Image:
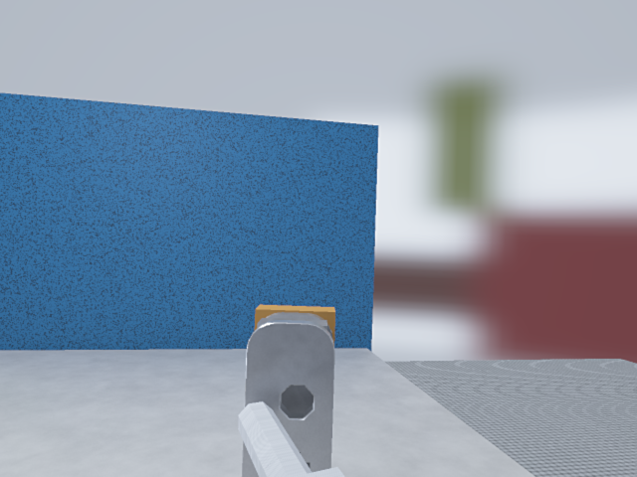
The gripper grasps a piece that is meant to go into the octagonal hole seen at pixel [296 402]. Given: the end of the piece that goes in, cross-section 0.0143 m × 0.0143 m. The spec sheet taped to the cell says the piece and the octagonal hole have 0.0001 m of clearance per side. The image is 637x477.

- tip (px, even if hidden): (254, 418)
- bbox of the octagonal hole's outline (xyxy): [280, 385, 313, 419]
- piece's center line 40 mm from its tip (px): (284, 473)
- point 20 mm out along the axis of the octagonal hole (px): (294, 419)
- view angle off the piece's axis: 31°
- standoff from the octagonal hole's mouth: 1.30 cm
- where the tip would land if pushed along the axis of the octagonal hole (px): (258, 407)
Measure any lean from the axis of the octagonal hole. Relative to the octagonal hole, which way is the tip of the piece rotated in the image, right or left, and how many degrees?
Left, 23 degrees
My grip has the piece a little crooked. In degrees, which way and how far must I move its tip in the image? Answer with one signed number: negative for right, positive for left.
-23°
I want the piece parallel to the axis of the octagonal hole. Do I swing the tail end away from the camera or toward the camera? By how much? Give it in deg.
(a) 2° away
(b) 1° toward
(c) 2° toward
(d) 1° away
c
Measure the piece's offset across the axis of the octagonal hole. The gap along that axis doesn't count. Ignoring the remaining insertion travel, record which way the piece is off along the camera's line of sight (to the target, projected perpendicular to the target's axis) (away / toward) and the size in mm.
Away, 6.3 mm
